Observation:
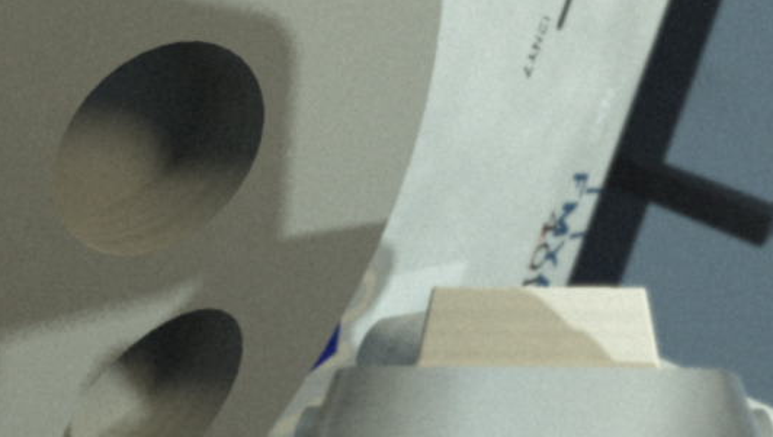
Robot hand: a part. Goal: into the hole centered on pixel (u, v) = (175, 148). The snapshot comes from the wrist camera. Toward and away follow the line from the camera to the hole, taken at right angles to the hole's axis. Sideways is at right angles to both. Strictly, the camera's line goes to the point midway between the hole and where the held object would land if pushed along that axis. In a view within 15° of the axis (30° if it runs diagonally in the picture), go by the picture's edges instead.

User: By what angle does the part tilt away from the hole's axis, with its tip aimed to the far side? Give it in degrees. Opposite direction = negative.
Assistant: 0

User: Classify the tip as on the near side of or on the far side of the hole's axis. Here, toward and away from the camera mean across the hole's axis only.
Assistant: Far side

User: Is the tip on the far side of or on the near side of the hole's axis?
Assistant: Far side

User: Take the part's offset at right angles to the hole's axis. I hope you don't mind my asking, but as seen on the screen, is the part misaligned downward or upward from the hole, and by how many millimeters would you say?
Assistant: Downward, 9.4 mm
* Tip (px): (373, 343)
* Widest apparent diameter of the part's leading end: 58 px
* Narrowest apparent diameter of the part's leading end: 22 px
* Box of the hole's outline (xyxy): [54, 41, 264, 255]
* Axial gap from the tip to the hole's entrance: 24.6 mm
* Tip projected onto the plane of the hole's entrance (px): (224, 265)
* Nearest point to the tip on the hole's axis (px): (347, 227)
